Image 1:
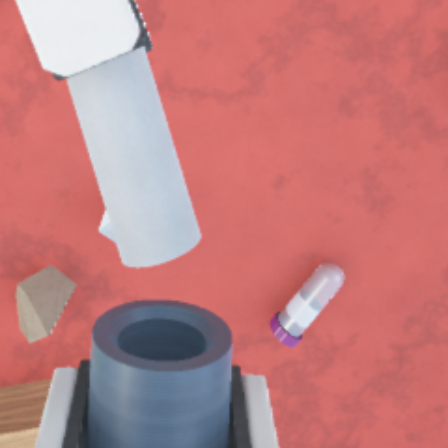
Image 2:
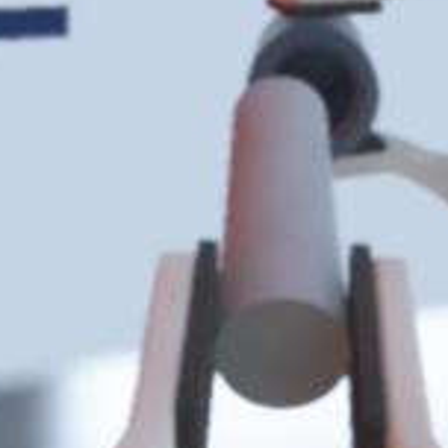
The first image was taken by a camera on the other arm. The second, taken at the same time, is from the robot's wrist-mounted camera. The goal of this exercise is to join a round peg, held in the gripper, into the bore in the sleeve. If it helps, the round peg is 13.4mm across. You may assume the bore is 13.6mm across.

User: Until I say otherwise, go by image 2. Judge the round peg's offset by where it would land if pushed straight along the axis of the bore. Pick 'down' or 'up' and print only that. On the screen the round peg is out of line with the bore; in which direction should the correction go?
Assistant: up

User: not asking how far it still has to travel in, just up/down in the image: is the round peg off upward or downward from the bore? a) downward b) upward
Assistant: a

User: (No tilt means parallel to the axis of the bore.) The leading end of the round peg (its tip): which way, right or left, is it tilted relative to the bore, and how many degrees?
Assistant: Left, 2°

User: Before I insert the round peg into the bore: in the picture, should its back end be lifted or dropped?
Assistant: Lifted

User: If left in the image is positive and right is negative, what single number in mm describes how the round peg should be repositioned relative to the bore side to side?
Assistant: -4.9 mm

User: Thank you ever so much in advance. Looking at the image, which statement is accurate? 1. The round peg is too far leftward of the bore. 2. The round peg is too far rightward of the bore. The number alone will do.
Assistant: 1

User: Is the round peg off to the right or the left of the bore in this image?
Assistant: The left
